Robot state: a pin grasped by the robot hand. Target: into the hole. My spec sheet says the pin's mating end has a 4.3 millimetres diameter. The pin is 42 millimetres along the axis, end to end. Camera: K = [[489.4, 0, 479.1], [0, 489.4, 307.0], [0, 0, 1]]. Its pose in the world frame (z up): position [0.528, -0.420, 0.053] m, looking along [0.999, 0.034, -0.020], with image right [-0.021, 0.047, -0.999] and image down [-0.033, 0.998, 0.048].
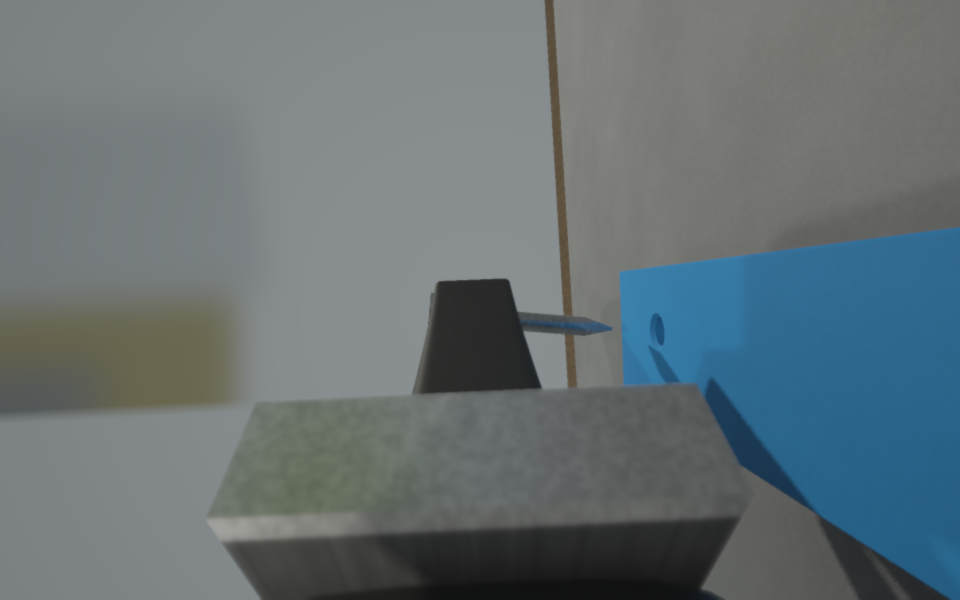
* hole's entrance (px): (656, 331)
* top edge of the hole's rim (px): (655, 317)
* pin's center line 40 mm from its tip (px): (436, 314)
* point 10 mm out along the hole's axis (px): (608, 334)
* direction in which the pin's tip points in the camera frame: [0.99, 0.08, 0.11]
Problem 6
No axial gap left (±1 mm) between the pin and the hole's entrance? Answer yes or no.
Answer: no
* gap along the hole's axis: 6.2 mm
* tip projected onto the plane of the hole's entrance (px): (639, 327)
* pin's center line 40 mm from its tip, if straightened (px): (436, 337)
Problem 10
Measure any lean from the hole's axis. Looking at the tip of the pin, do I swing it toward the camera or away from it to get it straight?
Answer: Toward
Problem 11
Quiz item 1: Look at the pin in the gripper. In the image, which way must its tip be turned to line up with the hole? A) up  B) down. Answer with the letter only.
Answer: A
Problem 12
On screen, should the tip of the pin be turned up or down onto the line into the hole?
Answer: up
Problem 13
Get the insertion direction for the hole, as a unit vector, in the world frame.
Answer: [0.00, 0.00, -1.00]
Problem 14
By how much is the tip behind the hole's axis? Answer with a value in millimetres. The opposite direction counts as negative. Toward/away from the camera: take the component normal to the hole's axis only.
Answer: 10.5
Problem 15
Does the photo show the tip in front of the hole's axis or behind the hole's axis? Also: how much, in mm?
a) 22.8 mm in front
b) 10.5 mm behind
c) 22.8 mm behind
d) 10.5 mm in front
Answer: b
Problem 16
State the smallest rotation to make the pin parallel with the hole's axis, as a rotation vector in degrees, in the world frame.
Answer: [-8, 5, 0]
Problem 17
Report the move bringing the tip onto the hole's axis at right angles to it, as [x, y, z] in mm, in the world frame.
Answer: [-10.5, 0.1, 0.0]
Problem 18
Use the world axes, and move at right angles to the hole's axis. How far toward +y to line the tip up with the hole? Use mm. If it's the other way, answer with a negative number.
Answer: 0.1
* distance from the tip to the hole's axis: 10.5 mm
